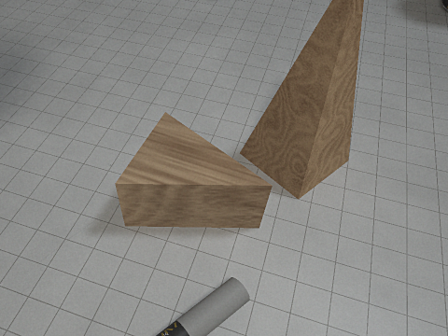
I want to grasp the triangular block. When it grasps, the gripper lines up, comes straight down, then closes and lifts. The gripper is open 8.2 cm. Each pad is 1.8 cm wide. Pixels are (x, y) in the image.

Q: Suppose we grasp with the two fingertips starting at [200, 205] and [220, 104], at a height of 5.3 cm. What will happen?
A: The fingers miss it, and close on air.
